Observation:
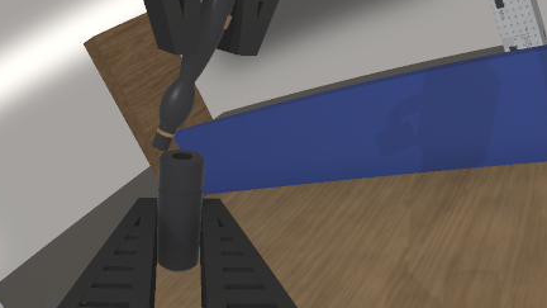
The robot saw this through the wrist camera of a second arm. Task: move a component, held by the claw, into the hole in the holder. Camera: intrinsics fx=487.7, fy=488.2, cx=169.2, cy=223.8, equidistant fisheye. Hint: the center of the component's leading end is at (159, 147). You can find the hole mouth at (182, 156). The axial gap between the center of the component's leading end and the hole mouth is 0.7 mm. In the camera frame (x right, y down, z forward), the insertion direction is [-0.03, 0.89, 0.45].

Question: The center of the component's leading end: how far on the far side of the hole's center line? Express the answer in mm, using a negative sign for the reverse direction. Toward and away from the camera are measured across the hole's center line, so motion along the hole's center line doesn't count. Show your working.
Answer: Tip at (159, 147), hole at (182, 156)
Gap along the axis ≈ 0.7 mm
Pushed straight in, it lands at (159, 150)
Its miss has a component of 5.1 px to the far side
Scale that way ≈ 1.63 px/mm
Offset = 5.1 / 1.63 = 3.1 mm
Final answer: 3.1
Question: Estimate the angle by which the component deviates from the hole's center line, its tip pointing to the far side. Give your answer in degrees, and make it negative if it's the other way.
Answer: 3
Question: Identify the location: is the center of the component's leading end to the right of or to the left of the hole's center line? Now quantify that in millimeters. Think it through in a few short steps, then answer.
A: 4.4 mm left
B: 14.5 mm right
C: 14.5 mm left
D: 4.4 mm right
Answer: Tip at (159, 147), hole at (182, 156)
Gap along the axis ≈ 0.7 mm
Pushed straight in, it lands at (159, 150)
Its miss has a component of 22.5 px left
Scale that way ≈ 5.14 px/mm
Offset = 22.5 / 5.14 = 4.4 mm
Final answer: A
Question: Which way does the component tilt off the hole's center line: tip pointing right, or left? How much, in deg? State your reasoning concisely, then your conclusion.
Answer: Tip at (159, 147)
20 mm back along its center line: (197, 53)
If it were straight, that would be at (162, 45)
The difference has a component of 35.0 px right
At about 5.42 px/mm, that's 35.0 / 5.42 = 6.5 mm
Its back end leans asin(6.5 / 20) = 19° that way, so its tip points left
Final answer: Left, 19°
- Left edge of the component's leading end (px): (151, 144)
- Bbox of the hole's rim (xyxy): [171, 152, 192, 159]
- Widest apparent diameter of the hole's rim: 21 px
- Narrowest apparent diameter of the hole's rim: 7 px
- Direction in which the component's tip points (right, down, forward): [-0.35, 0.81, 0.46]
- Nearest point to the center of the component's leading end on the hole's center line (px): (182, 152)
